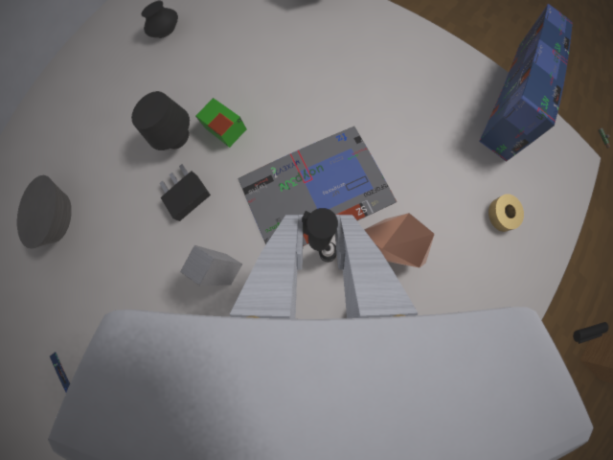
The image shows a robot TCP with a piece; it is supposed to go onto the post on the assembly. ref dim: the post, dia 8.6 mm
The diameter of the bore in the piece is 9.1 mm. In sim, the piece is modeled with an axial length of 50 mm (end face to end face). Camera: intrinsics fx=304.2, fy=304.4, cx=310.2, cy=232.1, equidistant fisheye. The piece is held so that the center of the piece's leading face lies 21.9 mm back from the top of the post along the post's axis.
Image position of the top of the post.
(327, 246)

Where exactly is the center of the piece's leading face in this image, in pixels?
(319, 240)

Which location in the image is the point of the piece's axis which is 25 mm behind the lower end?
(320, 233)

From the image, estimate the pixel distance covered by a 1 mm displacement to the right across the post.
1.6

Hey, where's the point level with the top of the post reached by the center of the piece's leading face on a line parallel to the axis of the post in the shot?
(320, 244)

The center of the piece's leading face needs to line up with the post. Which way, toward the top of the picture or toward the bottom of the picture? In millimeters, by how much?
0.9 mm down

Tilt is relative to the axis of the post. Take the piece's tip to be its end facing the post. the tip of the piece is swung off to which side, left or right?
left

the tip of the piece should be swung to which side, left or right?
right

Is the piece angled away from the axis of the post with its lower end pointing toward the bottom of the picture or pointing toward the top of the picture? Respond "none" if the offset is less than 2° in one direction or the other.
none

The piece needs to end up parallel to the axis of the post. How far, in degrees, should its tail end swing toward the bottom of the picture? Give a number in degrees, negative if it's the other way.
-0.1

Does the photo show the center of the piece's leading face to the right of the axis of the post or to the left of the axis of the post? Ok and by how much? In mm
4.7 mm left

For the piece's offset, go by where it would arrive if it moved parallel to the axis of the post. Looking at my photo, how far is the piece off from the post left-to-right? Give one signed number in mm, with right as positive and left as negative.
-4.7 mm

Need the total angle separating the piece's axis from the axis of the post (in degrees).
3.4
